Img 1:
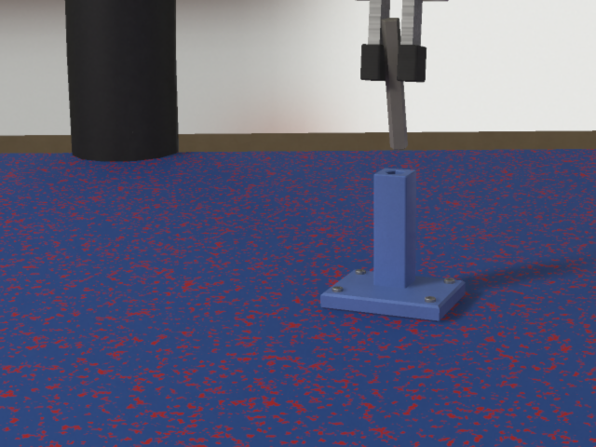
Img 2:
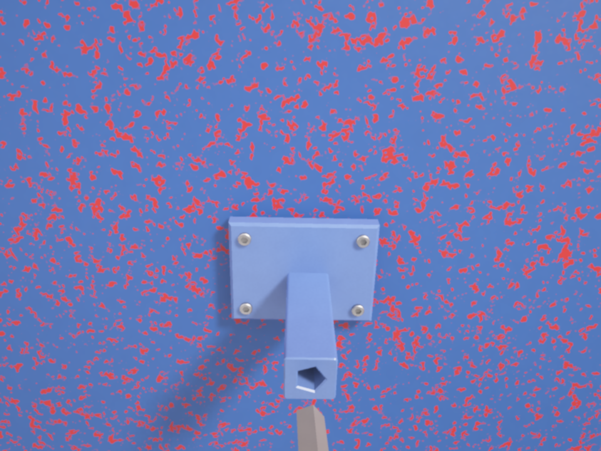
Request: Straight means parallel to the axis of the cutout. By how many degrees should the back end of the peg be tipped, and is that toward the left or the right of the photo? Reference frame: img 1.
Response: 4.0°, toward the right.
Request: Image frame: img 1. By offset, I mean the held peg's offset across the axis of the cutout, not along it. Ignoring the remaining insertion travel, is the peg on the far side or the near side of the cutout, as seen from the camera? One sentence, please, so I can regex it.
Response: It is on the far side.
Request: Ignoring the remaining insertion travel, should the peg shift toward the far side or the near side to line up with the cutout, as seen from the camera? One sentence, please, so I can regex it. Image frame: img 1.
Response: It should shift toward the near side.
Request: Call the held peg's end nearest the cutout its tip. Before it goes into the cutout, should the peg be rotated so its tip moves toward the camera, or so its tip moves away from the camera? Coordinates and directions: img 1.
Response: It should be rotated so its tip moves toward the camera.
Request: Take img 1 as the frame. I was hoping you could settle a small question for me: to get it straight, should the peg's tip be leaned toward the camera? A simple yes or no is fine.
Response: Yes
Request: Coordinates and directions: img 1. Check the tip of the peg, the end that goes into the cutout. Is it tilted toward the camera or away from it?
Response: Away from it
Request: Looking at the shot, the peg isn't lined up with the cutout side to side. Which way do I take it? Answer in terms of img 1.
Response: Left
